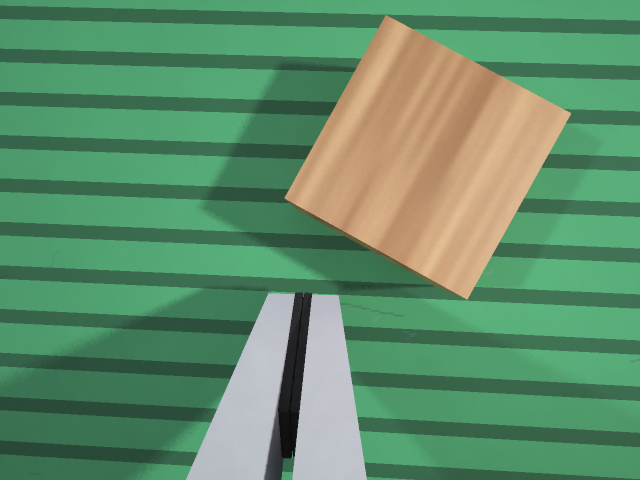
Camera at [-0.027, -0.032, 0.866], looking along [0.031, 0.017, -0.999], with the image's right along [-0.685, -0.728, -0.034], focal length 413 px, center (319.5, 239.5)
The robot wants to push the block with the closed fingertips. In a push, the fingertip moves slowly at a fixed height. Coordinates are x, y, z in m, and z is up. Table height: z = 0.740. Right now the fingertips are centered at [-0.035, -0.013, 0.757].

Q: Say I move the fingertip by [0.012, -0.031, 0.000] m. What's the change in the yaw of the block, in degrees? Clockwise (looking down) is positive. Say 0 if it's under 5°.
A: 8

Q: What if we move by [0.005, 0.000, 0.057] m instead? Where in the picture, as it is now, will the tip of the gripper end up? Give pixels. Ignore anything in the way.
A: [246, 365]

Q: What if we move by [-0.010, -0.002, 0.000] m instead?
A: [335, 338]

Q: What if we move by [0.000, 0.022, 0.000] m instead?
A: [244, 370]
